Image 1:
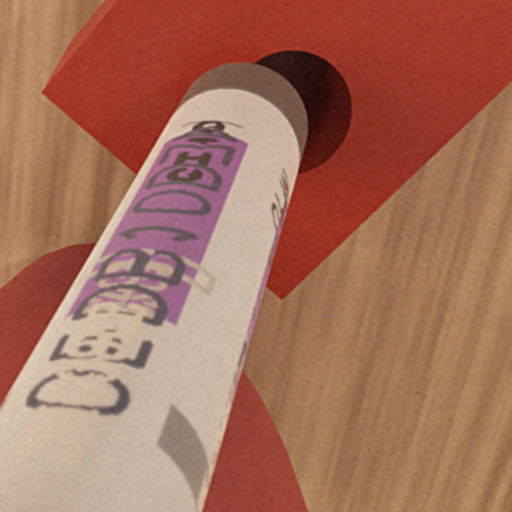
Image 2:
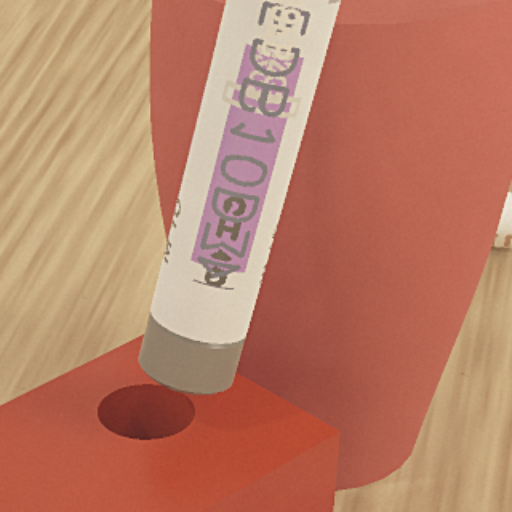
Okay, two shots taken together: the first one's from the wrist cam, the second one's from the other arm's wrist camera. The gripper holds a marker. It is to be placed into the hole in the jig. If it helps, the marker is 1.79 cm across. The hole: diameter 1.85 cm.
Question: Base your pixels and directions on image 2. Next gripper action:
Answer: Swing the marker's back end 13° left and 7° closer to the camera, pivoting on its leading end. Shift the marker 7 mm left and 2 mm farther from the camera. Then slide it straight in.
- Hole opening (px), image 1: (288, 114)
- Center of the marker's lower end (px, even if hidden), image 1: (243, 123)
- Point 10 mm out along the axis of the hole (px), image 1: (296, 132)
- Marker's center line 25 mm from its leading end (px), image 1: (208, 204)
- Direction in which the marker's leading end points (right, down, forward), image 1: [0.25, -0.55, 0.80]
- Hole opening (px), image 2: (146, 411)
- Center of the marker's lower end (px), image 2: (184, 374)
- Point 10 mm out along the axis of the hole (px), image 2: (145, 366)
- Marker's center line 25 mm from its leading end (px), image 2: (217, 248)
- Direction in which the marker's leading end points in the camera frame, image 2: [-0.22, 0.81, 0.55]
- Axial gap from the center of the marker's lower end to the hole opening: 9 mm
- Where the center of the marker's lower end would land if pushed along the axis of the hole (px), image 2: (184, 416)
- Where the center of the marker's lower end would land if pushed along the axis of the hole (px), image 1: (239, 108)

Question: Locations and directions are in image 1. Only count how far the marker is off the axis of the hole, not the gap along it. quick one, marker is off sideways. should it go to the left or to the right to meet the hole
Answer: to the right

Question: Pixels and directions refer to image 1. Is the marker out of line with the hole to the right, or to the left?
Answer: left

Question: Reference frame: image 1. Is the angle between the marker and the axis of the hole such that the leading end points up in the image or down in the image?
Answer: Up

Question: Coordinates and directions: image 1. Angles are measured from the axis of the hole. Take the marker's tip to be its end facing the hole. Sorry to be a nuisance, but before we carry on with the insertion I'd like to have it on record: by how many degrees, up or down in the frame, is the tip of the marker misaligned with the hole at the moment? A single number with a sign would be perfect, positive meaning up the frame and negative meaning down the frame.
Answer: +8°
